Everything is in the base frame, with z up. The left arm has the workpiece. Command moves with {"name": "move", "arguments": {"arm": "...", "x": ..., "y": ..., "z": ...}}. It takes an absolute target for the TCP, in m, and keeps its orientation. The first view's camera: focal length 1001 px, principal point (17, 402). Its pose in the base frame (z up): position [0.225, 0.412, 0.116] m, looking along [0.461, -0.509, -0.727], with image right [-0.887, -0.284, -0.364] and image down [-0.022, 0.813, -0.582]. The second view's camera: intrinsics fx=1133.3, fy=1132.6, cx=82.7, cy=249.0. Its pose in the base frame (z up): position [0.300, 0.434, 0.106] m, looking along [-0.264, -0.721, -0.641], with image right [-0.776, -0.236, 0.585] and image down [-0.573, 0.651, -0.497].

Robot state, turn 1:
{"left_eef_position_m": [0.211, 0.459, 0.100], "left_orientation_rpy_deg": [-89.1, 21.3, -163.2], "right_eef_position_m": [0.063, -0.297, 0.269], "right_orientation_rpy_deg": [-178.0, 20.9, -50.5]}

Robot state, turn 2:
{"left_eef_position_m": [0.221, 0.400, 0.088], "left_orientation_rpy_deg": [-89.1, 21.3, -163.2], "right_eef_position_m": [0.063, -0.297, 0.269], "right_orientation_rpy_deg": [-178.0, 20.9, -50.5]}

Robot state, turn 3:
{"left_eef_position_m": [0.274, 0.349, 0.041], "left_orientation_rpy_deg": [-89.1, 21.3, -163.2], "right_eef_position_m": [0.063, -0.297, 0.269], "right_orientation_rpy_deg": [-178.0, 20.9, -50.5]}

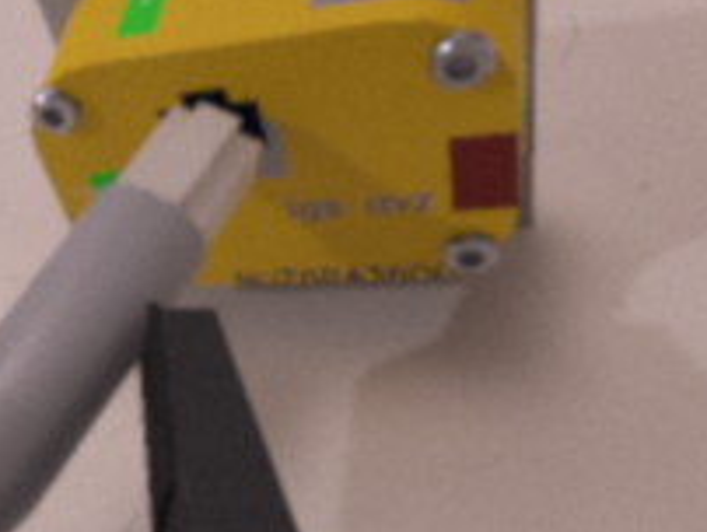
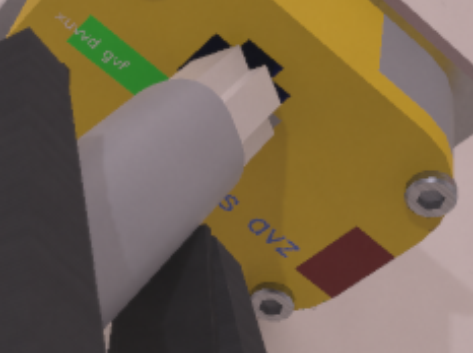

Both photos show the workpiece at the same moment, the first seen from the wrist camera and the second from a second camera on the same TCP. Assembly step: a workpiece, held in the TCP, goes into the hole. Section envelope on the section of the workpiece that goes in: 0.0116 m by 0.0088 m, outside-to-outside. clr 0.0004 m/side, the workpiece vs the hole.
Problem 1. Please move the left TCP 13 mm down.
{"name": "move", "arguments": {"arm": "left", "x": 0.274, "y": 0.349, "z": 0.028}}
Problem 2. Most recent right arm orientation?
[-178.0, 20.9, -50.5]
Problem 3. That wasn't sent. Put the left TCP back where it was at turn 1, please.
{"name": "move", "arguments": {"arm": "left", "x": 0.211, "y": 0.459, "z": 0.100}}
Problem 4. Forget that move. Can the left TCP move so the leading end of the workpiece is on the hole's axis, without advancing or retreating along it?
{"name": "move", "arguments": {"arm": "left", "x": 0.275, "y": 0.349, "z": 0.041}}
